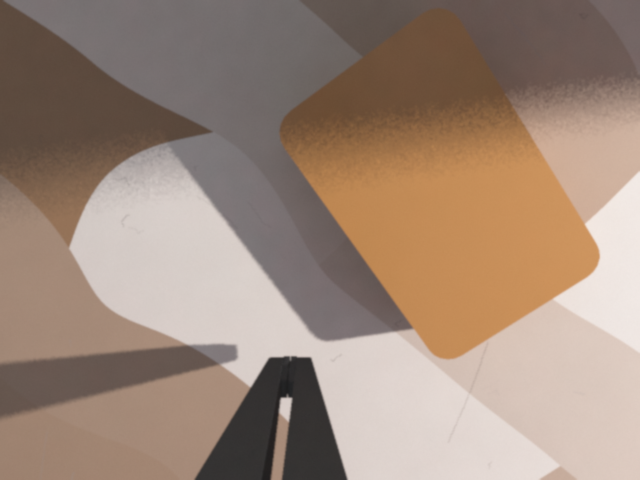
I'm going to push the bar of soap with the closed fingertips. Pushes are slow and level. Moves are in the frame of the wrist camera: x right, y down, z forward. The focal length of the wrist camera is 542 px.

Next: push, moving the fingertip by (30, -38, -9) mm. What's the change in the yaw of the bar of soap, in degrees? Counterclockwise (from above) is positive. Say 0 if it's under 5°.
0
